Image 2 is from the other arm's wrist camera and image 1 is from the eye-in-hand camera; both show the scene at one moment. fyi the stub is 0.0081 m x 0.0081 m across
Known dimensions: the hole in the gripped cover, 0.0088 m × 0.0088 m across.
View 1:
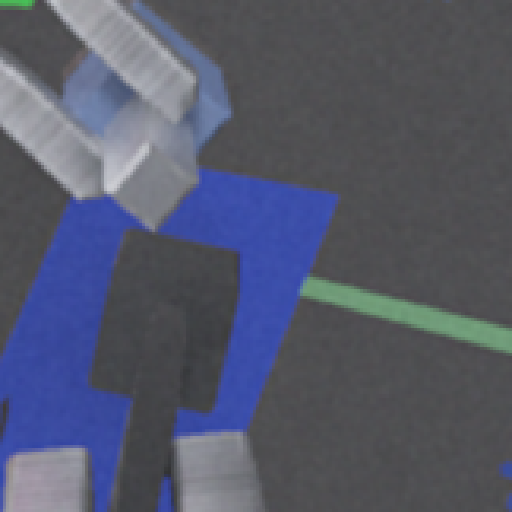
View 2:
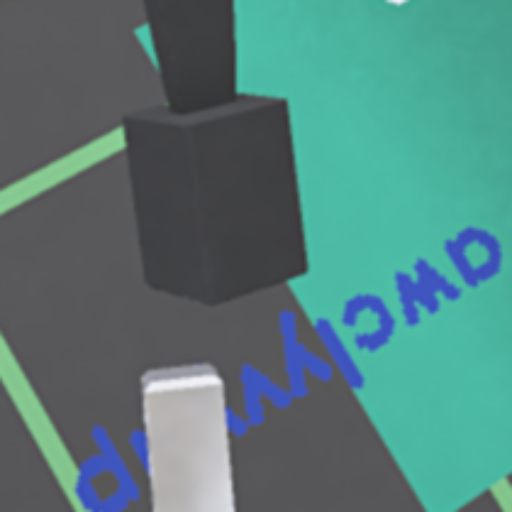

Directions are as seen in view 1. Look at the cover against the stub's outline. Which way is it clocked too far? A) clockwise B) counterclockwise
B
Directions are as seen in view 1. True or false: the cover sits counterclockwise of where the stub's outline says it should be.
True.
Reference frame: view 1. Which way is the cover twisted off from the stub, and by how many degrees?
Counterclockwise, 28°
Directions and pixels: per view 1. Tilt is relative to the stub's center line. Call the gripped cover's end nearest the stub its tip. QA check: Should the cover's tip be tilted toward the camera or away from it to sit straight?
The tip should be tilted 8° toward the camera.
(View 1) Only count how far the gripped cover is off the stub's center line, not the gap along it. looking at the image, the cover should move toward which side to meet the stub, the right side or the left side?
the left side
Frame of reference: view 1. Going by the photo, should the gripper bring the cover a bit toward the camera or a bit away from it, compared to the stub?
A bit toward the camera, 10.5 mm.
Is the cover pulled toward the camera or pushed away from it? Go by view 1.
pushed
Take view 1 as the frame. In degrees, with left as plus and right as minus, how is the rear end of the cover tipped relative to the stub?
+3°
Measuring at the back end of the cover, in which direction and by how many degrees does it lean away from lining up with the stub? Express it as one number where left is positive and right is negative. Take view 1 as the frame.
+3°
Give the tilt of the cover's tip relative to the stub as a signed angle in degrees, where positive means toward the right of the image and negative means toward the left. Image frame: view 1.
+3°
